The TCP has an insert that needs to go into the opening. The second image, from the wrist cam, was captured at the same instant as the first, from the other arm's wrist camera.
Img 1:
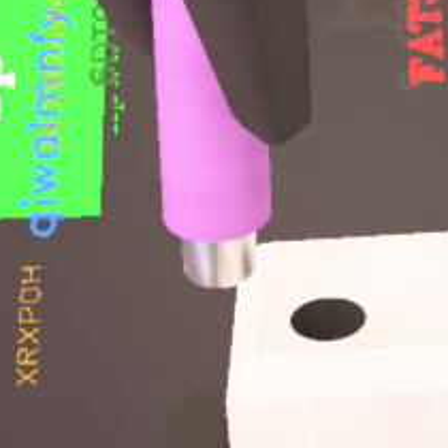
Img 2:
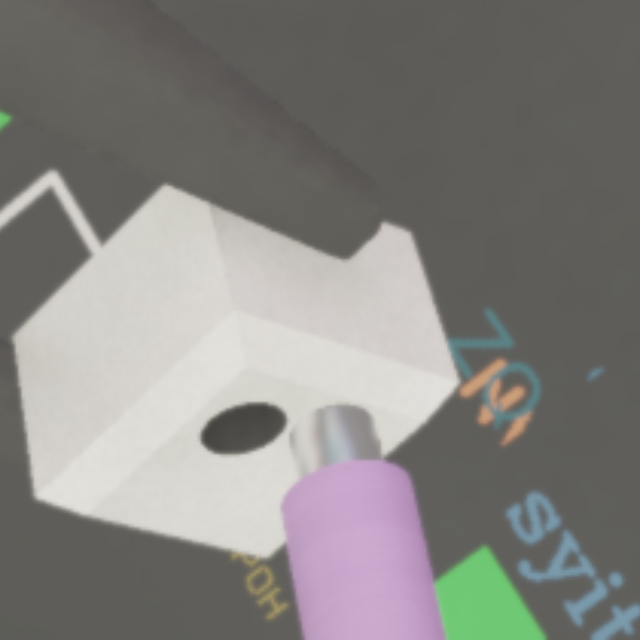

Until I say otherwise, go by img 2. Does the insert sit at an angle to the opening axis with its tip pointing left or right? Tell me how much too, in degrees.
right, 3°
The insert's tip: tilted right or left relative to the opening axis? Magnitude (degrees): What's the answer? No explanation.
right, 3°
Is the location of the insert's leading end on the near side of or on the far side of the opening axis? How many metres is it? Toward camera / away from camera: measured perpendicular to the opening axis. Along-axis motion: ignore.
near side, 0.0064 m
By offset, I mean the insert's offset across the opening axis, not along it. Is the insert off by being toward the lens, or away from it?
Toward the lens, 6.4 mm.
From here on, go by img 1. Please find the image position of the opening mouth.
[328, 318]
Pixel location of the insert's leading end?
[220, 267]
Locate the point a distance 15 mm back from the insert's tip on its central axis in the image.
[212, 107]
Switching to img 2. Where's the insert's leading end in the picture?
[332, 428]
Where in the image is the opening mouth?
[243, 429]
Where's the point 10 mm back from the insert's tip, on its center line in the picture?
[359, 562]
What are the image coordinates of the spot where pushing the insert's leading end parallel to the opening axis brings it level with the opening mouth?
[313, 358]
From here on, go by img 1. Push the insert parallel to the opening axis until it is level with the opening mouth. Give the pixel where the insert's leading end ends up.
[225, 328]
